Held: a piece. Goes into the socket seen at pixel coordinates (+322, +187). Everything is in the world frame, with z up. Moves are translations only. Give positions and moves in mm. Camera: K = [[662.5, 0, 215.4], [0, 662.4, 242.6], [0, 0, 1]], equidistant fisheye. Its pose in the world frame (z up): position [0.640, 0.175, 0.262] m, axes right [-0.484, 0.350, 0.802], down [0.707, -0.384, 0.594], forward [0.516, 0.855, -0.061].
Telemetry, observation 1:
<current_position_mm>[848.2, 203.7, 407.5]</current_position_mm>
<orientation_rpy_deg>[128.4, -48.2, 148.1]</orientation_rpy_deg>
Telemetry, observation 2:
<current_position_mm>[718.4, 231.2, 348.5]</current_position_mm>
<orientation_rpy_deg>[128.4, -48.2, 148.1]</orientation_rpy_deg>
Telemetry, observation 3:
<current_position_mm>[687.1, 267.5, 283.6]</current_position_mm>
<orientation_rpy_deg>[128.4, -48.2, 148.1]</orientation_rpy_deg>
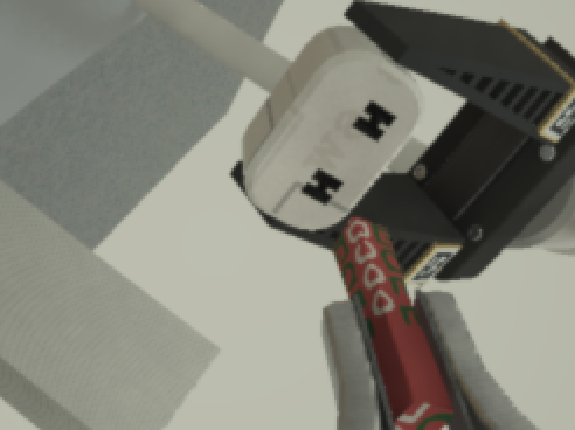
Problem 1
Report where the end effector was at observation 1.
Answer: [848.2, 203.7, 407.5]
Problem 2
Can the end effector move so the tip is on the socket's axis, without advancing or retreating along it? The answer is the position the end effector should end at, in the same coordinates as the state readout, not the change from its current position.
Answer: [685.8, 264.5, 276.8]
